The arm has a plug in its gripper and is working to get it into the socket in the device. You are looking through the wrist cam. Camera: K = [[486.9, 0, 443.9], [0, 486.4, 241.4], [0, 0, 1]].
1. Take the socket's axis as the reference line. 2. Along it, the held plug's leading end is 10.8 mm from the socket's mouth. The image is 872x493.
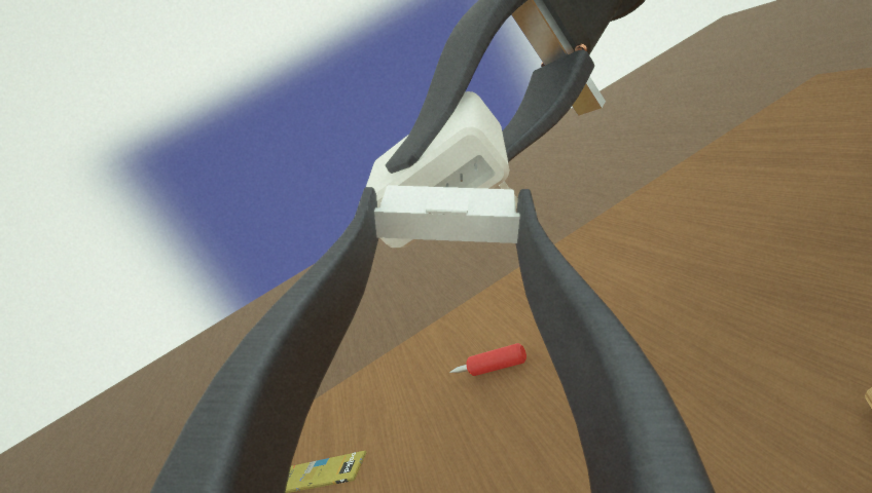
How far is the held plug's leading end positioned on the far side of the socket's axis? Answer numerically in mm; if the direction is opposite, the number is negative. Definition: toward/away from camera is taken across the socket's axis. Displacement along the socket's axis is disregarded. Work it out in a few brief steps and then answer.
Leading end at (449,198), socket at (440,197)
Gap along the axis ≈ 10.8 mm
Pushed straight in, it lands at (450,182)
Its miss has a component of 15.2 px towards the camera
Scale that way ≈ 2.68 px/mm
Offset = 15.2 / 2.68 = 5.7 mm
Final answer: -5.7

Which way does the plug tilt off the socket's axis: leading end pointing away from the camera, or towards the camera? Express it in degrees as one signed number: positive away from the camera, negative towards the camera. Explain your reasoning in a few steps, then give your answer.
If it were straight, the plug would be seen about 29° from end-on
It's seen about 31° from end-on
Its back end leans 31 - 29 = 2° away from the camera, so its leading end points towards the camera
Final answer: -2

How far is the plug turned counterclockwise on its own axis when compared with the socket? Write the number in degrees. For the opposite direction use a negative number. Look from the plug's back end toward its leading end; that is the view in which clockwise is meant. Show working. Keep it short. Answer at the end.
Across its leading end, its midline runs from (387,196) to (513,201)
Matched to the socket, that would run from (403,229) to (501,164)
So it's rolled about 39° clockwise
Final answer: -39

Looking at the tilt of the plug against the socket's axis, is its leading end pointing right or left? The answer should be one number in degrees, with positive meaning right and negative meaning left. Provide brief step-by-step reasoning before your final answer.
Leading end at (449,198)
10 mm back along its center line: (447,216)
If it were straight, that would be at (449,215)
The difference has a component of 1.5 px left
At about 3.42 px/mm, that's 1.5 / 3.42 = 0.4 mm
Its back end leans asin(0.4 / 10) = 2° that way, so its leading end points right
Final answer: +2

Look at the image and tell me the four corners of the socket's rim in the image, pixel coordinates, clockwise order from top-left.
(387,219), (479,153), (496,174), (404,237)

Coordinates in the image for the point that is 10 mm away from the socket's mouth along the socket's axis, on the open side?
(439,212)

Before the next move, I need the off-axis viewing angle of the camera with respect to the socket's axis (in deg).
29°

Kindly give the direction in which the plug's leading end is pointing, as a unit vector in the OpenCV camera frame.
[0.07, -0.58, 0.81]
